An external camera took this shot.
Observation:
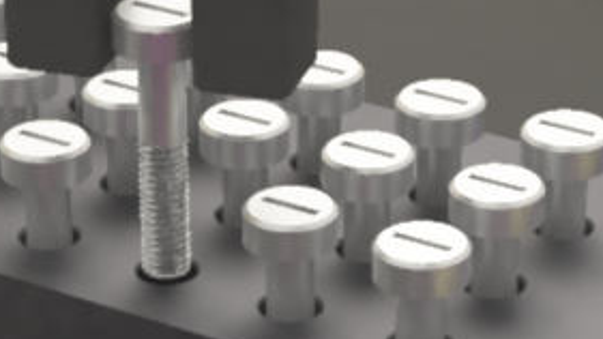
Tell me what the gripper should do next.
It's lined up and straight, so push it straight in.
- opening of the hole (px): (167, 269)
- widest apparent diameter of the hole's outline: 60 px
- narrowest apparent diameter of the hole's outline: 28 px
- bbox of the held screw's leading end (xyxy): [143, 257, 189, 279]
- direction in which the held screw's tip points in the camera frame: [0.02, 0.85, 0.53]
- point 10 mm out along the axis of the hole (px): (164, 182)
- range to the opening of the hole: 31.3 cm
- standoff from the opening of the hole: 0.3 mm
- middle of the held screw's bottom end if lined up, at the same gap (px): (167, 267)
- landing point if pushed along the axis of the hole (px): (166, 271)
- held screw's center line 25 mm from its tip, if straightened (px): (160, 43)
